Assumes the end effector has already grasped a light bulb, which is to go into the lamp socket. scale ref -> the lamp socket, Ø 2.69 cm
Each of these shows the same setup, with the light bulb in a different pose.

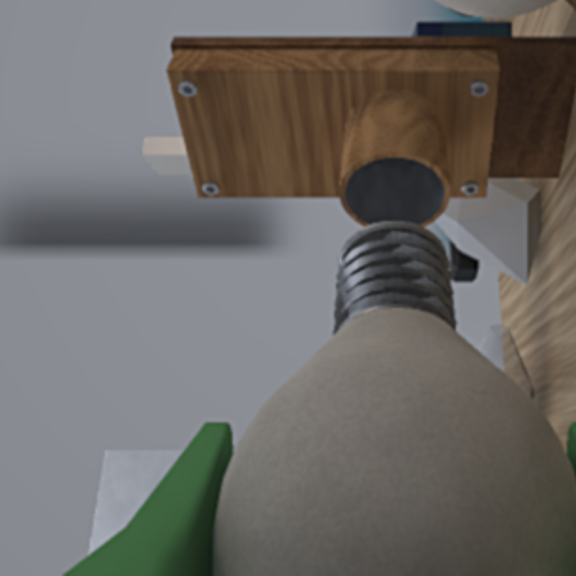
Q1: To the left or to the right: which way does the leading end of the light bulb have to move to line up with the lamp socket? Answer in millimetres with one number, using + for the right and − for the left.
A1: 0.2
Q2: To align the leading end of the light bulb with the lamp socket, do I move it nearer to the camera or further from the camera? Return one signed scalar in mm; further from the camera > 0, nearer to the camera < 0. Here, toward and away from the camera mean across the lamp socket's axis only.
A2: 6.2
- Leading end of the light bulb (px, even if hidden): [393, 259]

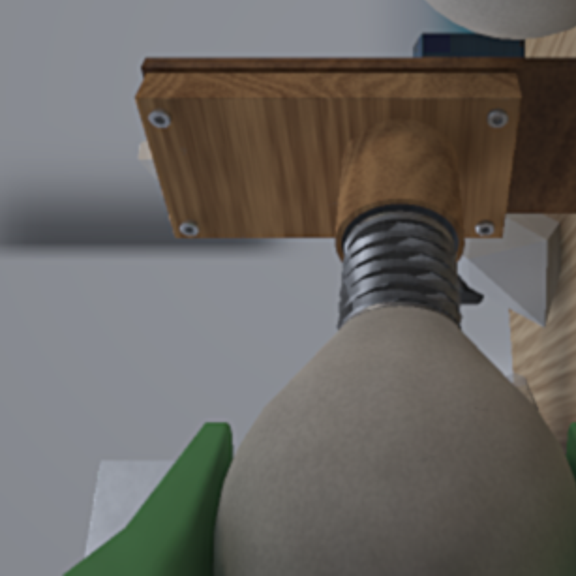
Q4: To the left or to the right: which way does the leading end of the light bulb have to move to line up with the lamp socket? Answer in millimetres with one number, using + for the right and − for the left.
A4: 0.0
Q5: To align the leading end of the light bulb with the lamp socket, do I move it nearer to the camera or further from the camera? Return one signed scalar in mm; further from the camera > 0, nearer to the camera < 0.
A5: 0.0
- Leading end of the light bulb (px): [399, 247]
